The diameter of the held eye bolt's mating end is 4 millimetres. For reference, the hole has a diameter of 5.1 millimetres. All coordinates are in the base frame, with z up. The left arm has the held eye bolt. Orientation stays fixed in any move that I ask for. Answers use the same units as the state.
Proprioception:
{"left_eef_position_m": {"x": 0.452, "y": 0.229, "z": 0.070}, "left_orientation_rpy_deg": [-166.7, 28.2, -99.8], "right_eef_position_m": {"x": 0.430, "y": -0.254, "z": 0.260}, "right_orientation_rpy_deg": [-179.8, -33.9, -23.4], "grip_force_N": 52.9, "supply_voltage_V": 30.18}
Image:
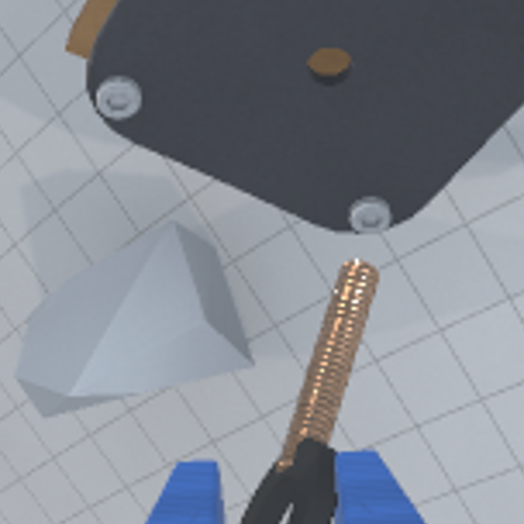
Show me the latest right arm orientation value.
[-179.8, -33.9, -23.4]
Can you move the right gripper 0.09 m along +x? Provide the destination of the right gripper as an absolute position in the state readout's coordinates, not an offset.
{"x": 0.520, "y": -0.254, "z": 0.260}
